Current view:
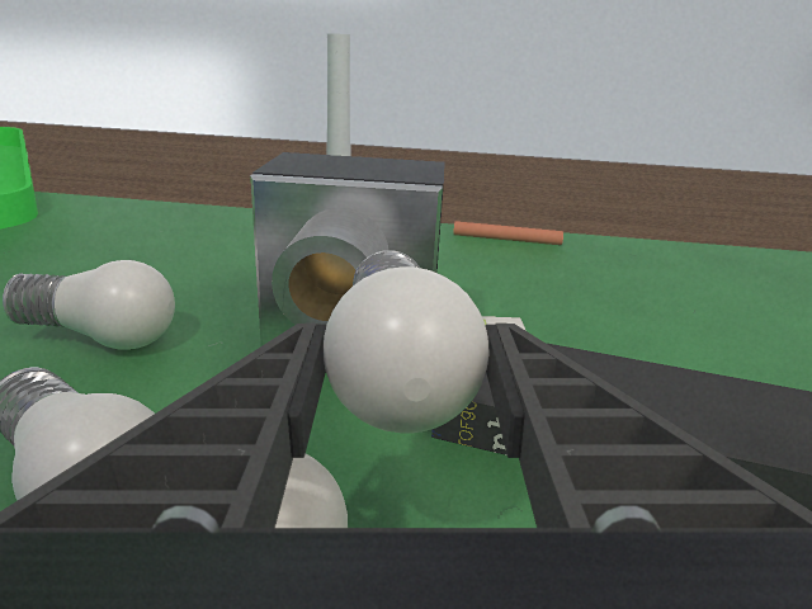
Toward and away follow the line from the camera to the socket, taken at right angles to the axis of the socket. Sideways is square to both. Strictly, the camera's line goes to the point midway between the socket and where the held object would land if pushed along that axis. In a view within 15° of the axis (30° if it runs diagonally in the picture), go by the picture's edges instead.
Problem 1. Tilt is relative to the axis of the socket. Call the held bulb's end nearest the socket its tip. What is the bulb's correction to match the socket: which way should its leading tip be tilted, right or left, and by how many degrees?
Right, 9 degrees

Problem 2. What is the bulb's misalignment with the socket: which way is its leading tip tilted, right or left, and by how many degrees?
Left, 9 degrees

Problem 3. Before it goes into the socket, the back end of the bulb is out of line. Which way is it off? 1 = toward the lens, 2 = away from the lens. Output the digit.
1

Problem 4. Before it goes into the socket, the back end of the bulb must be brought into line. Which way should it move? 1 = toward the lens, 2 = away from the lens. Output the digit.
2

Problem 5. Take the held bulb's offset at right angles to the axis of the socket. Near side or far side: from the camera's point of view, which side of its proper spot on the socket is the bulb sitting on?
Near side

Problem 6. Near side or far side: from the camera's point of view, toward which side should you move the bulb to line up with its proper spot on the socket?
Far side

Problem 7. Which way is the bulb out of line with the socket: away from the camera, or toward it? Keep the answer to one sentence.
It is out of line toward the camera.

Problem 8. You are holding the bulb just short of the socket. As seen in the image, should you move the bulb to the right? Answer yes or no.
No
